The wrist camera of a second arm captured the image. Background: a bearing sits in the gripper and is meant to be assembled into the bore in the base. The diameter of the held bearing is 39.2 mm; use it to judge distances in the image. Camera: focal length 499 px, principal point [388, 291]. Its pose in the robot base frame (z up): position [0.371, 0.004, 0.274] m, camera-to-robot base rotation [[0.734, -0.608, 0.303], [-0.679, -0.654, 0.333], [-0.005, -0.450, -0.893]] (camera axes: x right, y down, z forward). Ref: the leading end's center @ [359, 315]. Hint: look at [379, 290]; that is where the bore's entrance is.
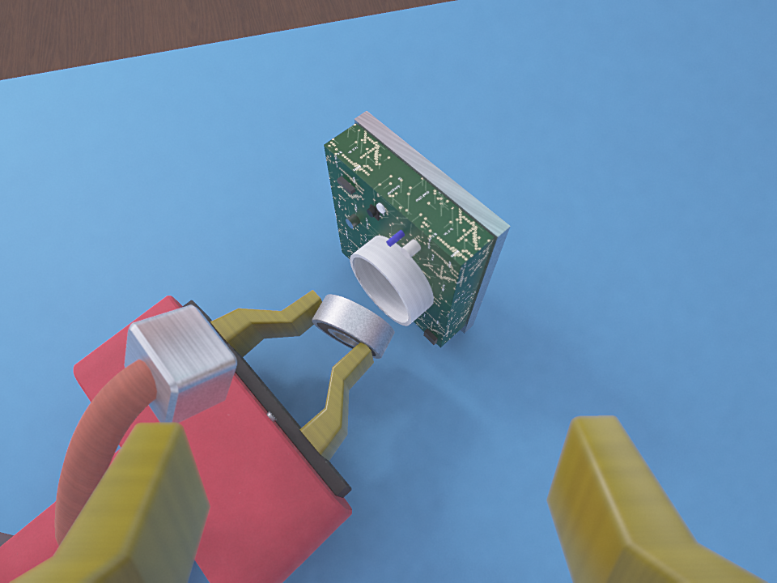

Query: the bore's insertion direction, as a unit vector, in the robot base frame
[1.00, 0.00, 0.00]
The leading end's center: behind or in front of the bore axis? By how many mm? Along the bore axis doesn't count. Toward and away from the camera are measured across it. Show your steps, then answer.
Leading end at [359, 315], bore at [379, 290]
Gap along the axis ≈ 13.5 mm
Pushed straight in, it lands at [379, 298]
Its miss has a component of 5.2 px away from the viewer
Scale that way ≈ 0.57 px/mm
Offset = 5.2 / 0.57 = 9.1 mm
Answer: 9.1 mm behind
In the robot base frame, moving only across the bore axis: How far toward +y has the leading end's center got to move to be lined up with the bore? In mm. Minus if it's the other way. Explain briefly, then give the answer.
Move toward the bottom of the picture ≈ -3.2 mm, along [0.00, -0.93, -0.36]
Move away from the viewer ≈ -9.1 mm, along [0.00, 0.36, -0.93]
y: -3.2 × -0.93 + -9.1 × 0.36 = -0.3 mm
Answer: -0.3
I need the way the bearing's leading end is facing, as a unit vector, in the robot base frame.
[0.93, 0.33, 0.12]
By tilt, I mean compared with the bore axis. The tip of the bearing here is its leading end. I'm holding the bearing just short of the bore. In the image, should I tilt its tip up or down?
Down
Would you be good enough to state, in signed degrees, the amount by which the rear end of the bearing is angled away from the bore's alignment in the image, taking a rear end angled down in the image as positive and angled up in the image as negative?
+21°
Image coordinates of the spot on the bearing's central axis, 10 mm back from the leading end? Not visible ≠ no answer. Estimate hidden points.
[350, 332]
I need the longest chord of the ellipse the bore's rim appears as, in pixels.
80
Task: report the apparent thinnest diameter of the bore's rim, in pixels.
23
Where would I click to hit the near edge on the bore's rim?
[389, 282]
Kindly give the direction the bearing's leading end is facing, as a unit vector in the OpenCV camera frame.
[0.46, -0.84, 0.28]
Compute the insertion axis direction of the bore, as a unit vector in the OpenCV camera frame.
[0.73, -0.61, 0.30]
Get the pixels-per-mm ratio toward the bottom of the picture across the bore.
2.0
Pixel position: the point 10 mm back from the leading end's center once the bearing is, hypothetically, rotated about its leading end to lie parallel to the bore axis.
[344, 327]
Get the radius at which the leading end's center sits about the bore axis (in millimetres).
9.7
